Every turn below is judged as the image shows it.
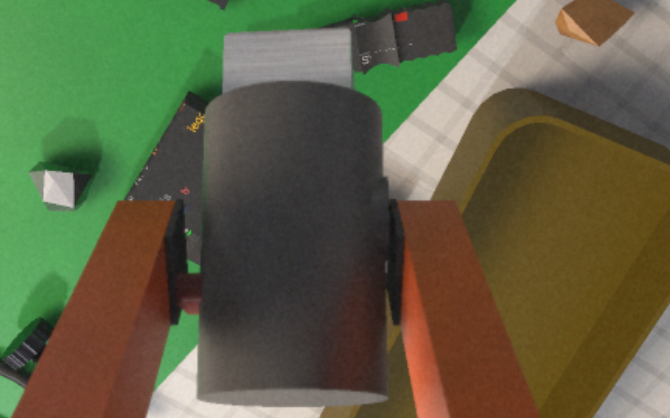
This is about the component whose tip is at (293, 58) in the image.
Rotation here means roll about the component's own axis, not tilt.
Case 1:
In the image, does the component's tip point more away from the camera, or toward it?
away
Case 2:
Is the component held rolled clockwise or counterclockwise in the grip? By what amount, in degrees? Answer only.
5° counterclockwise
